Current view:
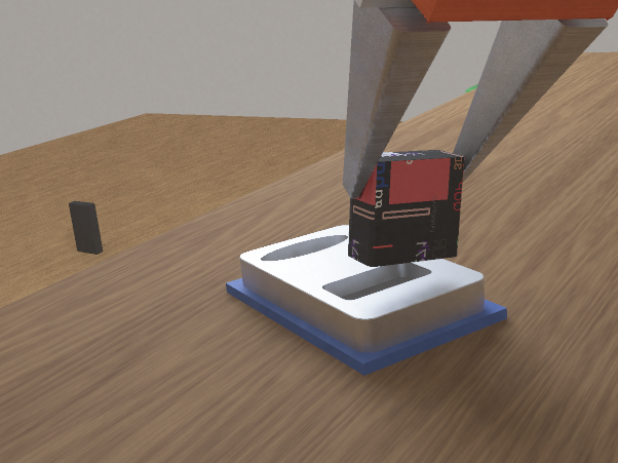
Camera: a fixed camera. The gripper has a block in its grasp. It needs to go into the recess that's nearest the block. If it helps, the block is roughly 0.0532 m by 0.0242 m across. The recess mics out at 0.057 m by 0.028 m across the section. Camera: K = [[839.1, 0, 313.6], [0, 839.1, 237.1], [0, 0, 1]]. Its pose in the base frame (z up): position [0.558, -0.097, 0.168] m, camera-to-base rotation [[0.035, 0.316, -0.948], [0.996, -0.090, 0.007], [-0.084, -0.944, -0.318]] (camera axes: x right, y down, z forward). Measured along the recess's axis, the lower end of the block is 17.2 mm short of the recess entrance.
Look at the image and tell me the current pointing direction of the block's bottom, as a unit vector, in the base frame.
[0.07, -0.12, -0.99]
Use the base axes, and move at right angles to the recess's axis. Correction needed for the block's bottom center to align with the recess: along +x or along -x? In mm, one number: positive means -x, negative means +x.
14
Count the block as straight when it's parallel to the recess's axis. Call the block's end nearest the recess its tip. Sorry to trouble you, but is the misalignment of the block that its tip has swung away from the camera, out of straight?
No
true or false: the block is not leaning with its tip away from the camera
true
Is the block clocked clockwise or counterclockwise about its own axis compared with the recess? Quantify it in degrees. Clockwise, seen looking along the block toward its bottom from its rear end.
clockwise, 5°
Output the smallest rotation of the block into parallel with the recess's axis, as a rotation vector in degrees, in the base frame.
[7, 4, 0]
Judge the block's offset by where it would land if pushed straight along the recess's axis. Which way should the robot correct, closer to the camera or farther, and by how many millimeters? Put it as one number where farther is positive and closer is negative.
+13 mm
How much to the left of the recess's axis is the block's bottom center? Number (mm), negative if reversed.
-14
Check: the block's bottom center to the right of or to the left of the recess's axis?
right
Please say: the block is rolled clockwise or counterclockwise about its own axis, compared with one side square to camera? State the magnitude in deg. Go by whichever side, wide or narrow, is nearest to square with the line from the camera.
counterclockwise, 34°
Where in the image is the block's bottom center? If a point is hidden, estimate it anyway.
(402, 255)
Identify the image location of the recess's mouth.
(377, 279)
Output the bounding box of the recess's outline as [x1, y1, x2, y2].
[318, 259, 435, 301]
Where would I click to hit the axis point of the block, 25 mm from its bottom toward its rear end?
(405, 207)
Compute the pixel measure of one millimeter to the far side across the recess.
0.7
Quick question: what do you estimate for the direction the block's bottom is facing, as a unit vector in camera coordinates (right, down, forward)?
[-0.03, 0.97, 0.25]
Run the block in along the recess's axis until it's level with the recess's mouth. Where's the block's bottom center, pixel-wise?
(404, 287)
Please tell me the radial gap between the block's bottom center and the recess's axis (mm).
19 mm
